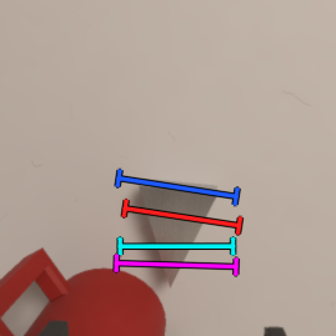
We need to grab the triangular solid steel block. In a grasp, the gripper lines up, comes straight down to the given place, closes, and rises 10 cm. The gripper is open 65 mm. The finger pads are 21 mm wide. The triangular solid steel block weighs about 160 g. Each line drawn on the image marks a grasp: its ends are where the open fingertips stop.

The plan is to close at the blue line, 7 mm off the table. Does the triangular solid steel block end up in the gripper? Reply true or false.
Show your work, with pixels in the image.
Open fingertips: (118, 178) and (236, 196)
Way in: clear.
The fingers overlap it by 10 mm from their tips.
Width at the pads: 40 mm
Once gripped, the pads press on it head-on.
Weight: about 160 g
Center of mass: (176, 219), 15 mm horizontally from the middle of where it's gripped
The pads can hold that.
Answer: true
